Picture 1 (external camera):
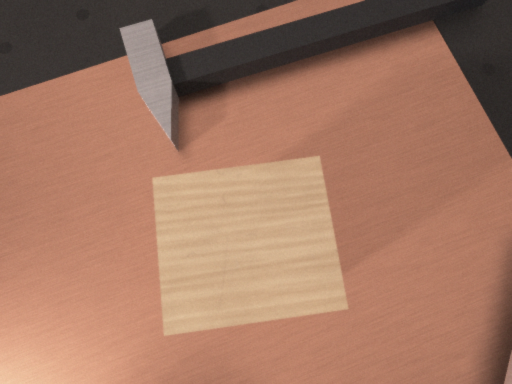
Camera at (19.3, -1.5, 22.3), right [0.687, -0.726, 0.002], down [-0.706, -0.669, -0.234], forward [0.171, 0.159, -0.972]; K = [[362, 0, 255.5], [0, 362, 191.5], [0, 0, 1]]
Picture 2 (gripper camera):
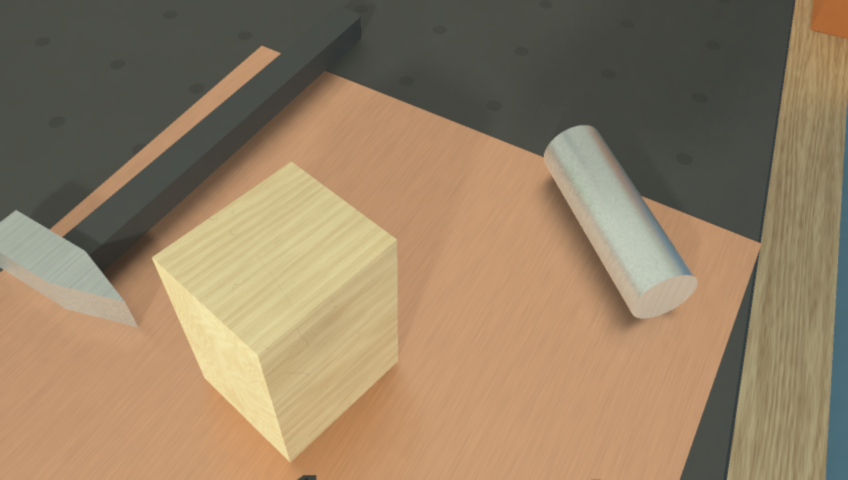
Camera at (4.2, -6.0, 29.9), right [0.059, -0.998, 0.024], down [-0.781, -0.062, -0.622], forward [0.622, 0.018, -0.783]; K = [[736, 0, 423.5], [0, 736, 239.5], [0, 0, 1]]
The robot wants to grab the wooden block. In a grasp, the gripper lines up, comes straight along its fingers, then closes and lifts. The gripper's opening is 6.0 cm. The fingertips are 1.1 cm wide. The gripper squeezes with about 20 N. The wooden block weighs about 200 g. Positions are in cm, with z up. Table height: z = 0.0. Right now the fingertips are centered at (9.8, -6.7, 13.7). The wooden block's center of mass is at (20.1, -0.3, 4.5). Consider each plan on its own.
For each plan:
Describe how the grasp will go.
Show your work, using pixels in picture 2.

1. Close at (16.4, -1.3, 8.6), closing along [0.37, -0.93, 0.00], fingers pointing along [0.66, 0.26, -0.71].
Open fingertips: (196, 369) and (376, 320)
Their height above the table: 8.6 cm
Way in: clear.
The fingers overlap it by 0.4 cm from their tips.
They meet a corner or a slope.
That's too steep for friction to hold.
Answer: It slips out of the fingers as they lift.

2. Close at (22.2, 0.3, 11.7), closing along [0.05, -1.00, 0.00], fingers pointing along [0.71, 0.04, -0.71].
Open fingertips: (174, 148) and (348, 152)
Their height above the table: 11.7 cm
Way in: clear.
Between the pads: nothing. They close 3.4 cm to the side of it.
Answer: The fingers miss it, and close on air.
